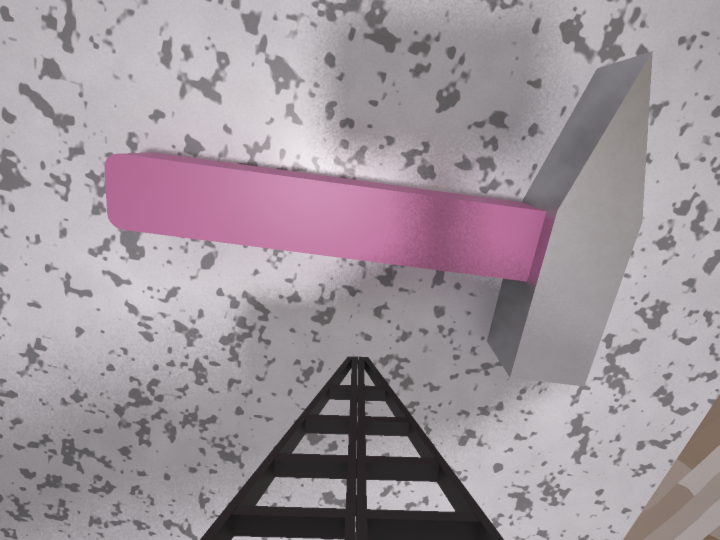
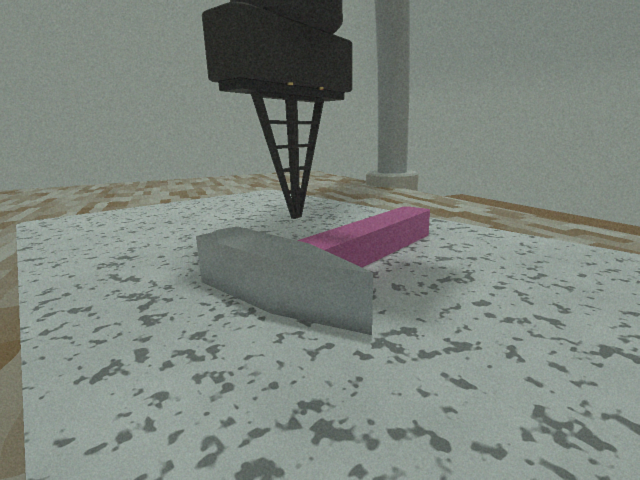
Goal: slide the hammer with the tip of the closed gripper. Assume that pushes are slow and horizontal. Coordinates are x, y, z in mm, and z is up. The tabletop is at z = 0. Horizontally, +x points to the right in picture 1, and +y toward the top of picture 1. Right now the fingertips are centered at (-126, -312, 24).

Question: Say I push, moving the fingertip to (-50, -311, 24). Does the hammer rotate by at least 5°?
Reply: Yes.

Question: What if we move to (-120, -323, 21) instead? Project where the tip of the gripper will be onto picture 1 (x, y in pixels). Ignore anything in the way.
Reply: (374, 380)

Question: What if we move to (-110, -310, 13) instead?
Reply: (397, 343)
